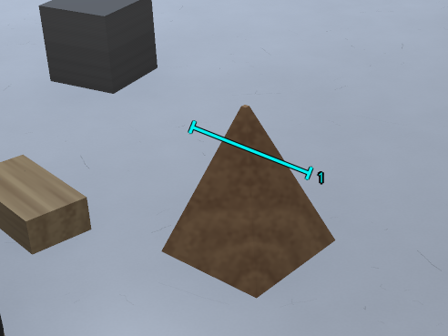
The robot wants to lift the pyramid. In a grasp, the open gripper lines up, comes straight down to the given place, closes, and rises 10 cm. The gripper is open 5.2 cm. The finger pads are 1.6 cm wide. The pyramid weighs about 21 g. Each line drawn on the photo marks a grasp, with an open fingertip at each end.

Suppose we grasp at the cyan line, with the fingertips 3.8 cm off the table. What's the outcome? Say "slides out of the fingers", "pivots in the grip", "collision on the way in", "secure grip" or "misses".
secure grip
